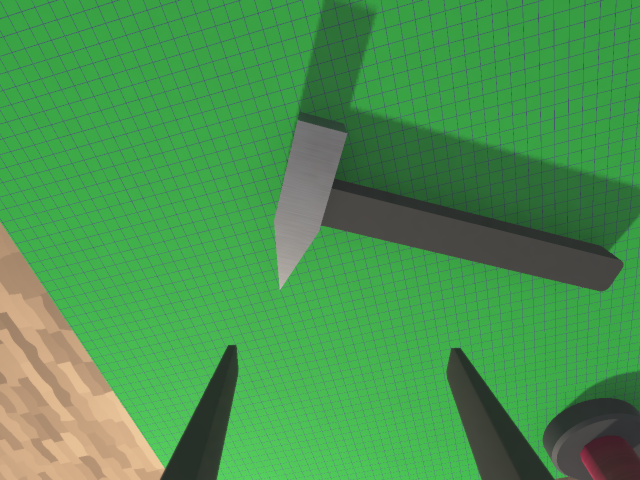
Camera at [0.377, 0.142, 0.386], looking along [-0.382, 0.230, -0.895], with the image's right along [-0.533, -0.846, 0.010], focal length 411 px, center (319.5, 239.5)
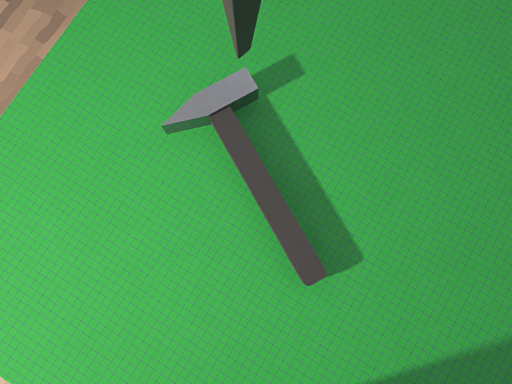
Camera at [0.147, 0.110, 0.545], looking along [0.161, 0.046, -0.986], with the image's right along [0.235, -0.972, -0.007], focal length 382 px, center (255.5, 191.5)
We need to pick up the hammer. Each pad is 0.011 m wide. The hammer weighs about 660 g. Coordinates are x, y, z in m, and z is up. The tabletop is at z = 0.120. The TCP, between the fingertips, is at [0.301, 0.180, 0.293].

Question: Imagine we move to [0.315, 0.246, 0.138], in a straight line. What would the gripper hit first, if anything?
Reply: The hammer

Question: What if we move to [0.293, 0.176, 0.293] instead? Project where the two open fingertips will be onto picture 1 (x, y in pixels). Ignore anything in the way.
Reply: [264, 368] and [471, 370]
